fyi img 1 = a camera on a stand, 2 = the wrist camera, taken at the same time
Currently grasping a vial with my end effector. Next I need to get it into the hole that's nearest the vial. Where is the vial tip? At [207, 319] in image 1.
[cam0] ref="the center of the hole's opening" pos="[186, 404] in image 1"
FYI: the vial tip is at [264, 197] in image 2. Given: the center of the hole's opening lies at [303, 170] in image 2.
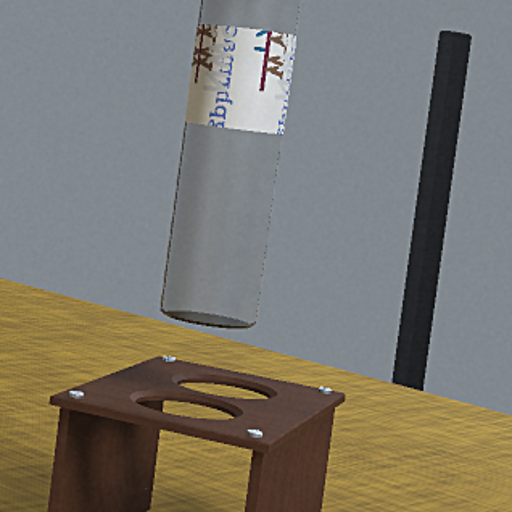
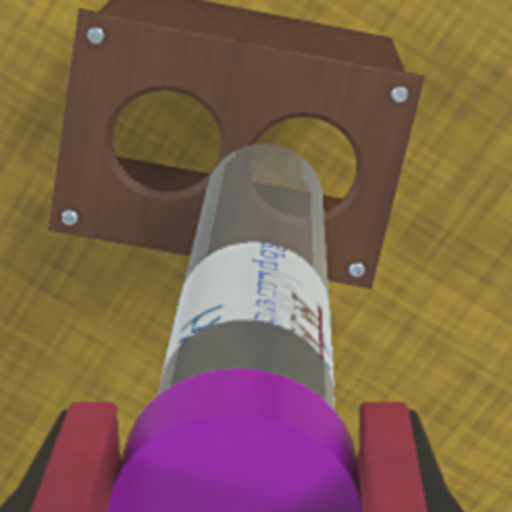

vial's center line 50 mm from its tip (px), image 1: [230, 148]
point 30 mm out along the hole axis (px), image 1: [199, 300]
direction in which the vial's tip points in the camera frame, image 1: [-0.12, 0.99, 0.06]
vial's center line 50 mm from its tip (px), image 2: [255, 295]
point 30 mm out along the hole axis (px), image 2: [304, 215]
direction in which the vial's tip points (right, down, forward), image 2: [0.01, -0.29, 0.96]
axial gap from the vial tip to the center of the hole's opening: 24 mm
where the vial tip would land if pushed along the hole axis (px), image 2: [267, 162]
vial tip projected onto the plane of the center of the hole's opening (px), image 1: [197, 399]
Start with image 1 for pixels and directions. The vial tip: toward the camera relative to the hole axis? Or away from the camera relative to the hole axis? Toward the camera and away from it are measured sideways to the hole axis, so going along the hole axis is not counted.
away
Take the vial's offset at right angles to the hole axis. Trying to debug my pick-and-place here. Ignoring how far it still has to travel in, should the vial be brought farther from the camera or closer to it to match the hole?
Closer
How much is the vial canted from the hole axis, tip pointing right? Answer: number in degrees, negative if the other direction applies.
-0.5
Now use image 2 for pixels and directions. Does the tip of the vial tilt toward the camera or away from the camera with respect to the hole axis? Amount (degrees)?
away, 0.4°
